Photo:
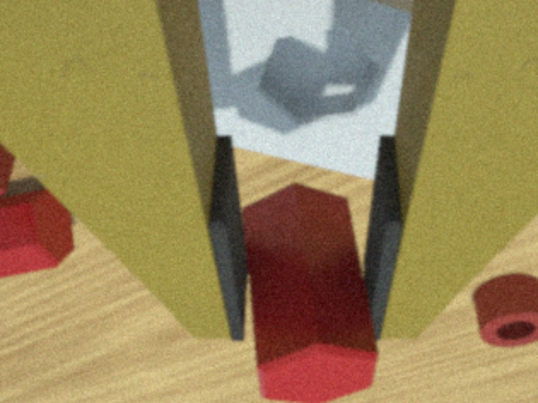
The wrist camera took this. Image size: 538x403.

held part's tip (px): [295, 217]
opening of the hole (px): [318, 79]
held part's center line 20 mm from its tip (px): [308, 311]
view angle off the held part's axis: 52 degrees
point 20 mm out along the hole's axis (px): [320, 151]
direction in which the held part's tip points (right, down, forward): [-0.12, -0.83, 0.55]
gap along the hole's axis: 33 mm
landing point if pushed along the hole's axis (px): [294, 94]
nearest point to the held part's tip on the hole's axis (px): [322, 203]
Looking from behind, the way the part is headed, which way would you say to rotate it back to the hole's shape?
Clockwise.
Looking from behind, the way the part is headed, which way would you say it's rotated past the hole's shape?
Counterclockwise.
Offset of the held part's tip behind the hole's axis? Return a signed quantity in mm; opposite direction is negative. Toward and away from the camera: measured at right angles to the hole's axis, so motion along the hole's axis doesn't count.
4
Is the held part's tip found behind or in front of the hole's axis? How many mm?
4 mm behind
